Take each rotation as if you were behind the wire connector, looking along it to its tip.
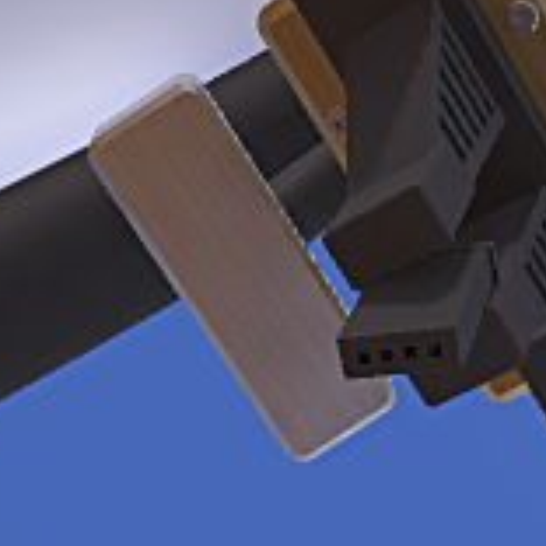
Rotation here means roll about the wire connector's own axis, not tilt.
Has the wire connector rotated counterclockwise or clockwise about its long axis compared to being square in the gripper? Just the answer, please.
Counterclockwise
